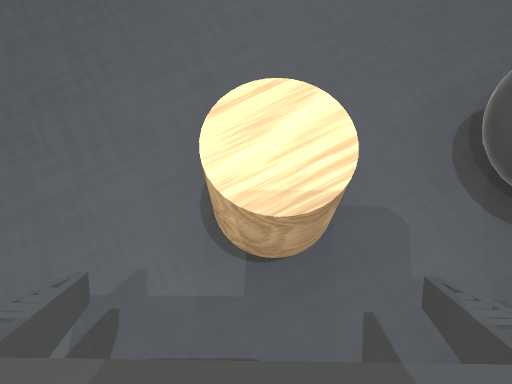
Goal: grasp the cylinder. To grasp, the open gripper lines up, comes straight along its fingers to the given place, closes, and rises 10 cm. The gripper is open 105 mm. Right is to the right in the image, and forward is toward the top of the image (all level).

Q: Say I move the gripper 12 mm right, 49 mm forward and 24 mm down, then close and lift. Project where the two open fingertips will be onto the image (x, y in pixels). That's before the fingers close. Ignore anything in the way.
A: [159, 179] and [410, 182]

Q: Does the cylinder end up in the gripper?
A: Yes.
